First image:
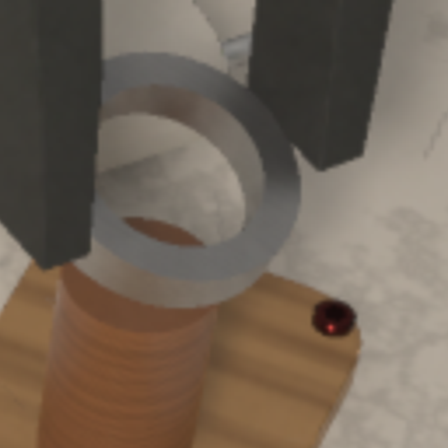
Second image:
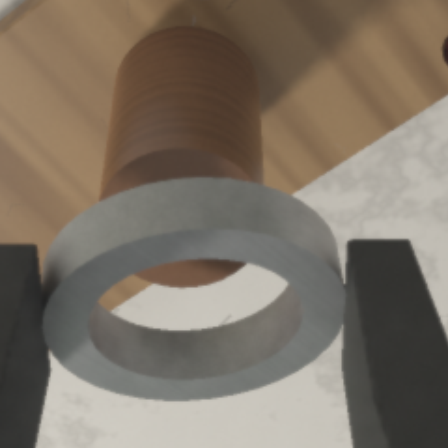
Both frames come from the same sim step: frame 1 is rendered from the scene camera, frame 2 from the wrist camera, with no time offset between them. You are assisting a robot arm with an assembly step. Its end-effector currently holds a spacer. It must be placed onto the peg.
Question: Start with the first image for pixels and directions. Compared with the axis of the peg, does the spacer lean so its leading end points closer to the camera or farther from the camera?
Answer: farther

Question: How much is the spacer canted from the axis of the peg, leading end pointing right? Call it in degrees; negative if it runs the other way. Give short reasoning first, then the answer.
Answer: Leading end at [156, 193]
10 mm back along its center line: [181, 154]
If it were straight, that would be at [164, 139]
The difference has a component of 19.0 px right
At about 7.75 px/mm, that's 19.0 / 7.75 = 2.5 mm
Its rear end leans asin(2.5 / 10) = 14° that way, so its leading end points left
Final answer: -14

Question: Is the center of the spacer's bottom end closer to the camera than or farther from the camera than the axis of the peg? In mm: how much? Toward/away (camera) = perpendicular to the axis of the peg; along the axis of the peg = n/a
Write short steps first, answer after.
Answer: The first image: leading end at [156, 193], peg at [141, 274]
The second image: leading end at [191, 272], peg at [181, 220]
Let g be the gap along the axis, d the offset away from the first image's camera, and s the offset to the right in the first image
s ≈ 0.2 mm
In the first image it looks 10.8 mm out along the axis: 0.71 g + 0.71 d = 10.8
In the second image it looks 6.0 mm out along the axis: 0.57 g - 0.68 d + 0.46 s = 6.0
Solving: g = 13.0 mm, d = 2.2 mm
Final answer: farther, 2.2 mm
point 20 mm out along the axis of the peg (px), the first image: [158, 167]
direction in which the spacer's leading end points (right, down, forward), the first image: [-0.23, 0.47, 0.85]
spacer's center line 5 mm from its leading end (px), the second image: [194, 306]
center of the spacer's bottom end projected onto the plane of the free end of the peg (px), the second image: [193, 210]
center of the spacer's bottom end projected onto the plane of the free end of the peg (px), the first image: [144, 263]

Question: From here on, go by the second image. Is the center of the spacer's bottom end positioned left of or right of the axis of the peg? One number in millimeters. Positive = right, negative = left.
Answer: 1.4

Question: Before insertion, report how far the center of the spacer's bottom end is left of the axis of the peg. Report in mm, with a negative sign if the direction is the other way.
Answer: -1.4
